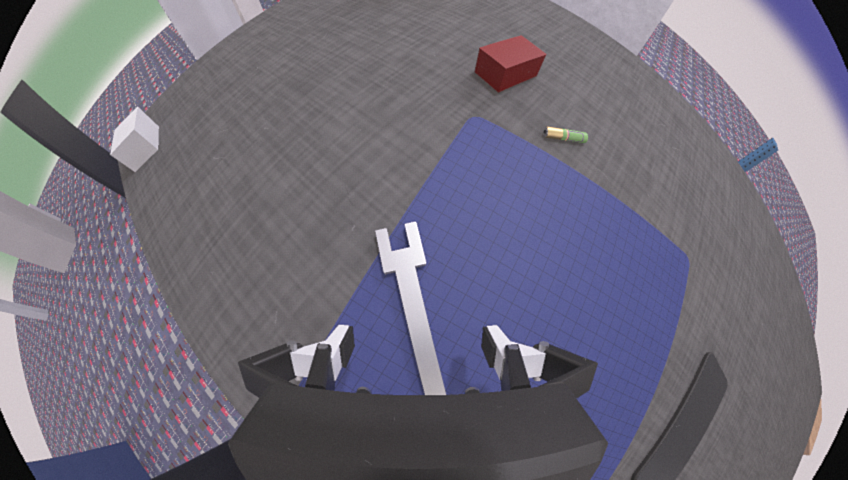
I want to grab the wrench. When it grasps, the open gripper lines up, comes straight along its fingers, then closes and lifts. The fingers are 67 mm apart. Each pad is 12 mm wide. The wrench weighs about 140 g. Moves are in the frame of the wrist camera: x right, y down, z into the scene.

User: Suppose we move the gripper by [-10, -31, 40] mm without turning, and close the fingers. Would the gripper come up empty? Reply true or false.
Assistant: true

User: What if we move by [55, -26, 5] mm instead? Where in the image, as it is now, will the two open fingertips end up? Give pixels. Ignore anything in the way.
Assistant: [460, 287] and [573, 283]
